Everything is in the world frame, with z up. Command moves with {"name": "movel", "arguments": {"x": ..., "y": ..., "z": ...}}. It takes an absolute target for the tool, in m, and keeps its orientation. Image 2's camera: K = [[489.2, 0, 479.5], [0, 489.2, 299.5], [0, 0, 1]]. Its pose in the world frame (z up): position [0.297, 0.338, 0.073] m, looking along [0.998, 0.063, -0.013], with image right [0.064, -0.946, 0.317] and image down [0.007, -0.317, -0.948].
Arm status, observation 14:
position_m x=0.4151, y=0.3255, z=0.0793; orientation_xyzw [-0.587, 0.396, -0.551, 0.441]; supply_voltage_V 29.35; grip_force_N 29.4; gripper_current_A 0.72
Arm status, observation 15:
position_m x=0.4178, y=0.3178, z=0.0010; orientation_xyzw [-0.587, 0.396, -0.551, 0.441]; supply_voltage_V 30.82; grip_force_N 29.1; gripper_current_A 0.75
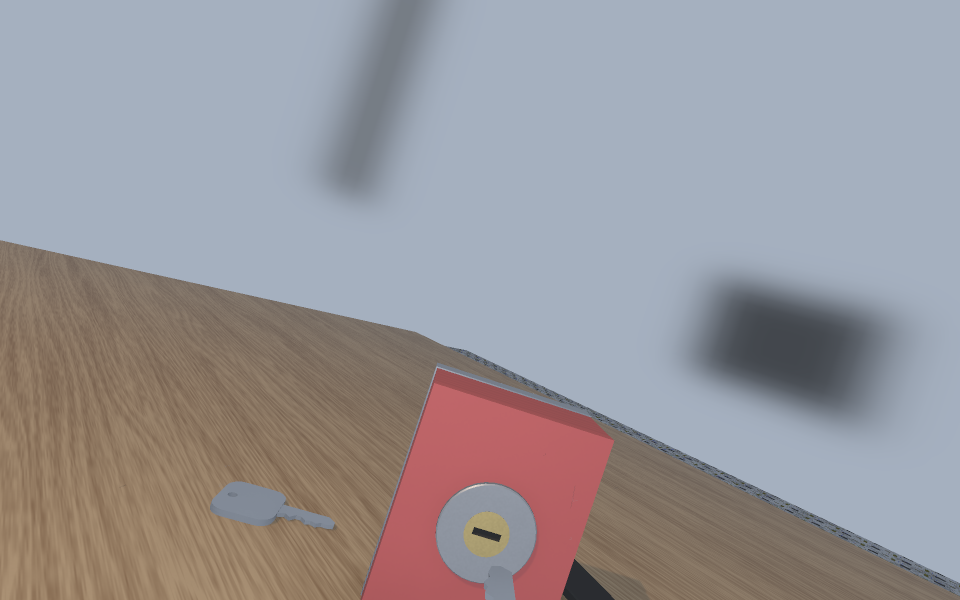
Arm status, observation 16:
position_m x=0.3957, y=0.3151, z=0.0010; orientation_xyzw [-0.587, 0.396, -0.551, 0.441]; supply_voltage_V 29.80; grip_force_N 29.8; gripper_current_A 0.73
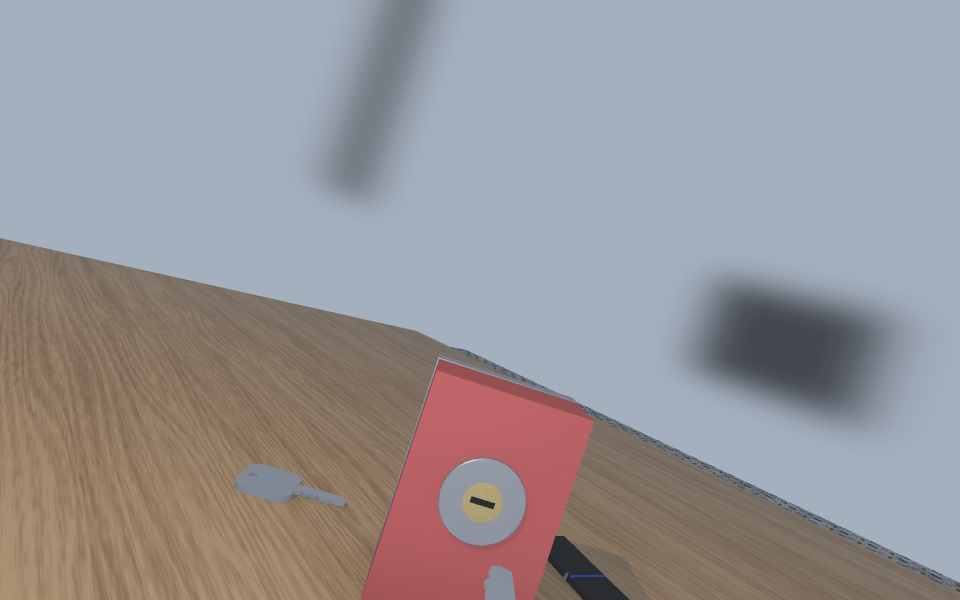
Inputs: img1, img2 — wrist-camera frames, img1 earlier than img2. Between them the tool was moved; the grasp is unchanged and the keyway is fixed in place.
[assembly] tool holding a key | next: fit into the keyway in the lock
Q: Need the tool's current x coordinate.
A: 0.3957
